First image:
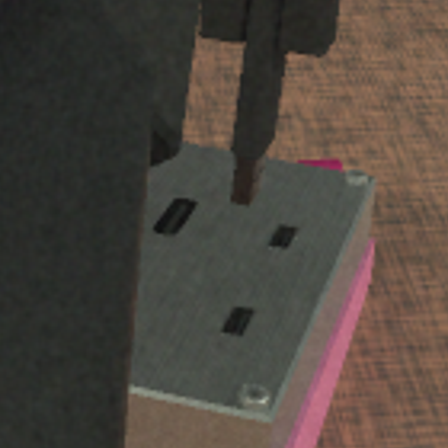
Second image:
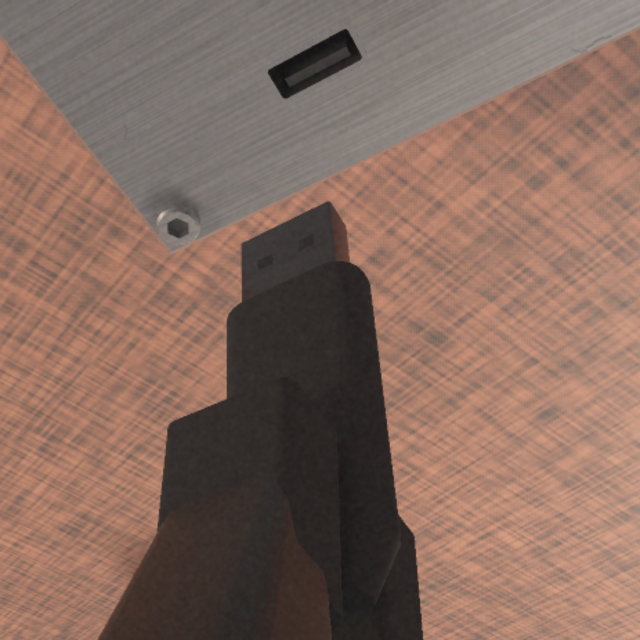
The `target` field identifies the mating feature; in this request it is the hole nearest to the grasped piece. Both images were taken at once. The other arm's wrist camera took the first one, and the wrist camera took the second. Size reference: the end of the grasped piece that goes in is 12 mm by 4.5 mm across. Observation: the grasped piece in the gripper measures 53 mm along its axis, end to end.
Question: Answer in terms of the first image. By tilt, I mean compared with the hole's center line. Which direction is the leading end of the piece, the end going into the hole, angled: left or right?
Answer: left
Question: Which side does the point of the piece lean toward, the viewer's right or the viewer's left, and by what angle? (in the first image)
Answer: The viewer's left, 2°
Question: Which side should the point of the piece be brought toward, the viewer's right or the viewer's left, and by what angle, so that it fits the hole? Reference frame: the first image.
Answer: The viewer's right, 2°
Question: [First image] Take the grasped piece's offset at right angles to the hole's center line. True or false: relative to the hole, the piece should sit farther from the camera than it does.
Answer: True
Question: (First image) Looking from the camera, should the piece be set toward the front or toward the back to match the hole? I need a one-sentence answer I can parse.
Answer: It should be set toward the back.
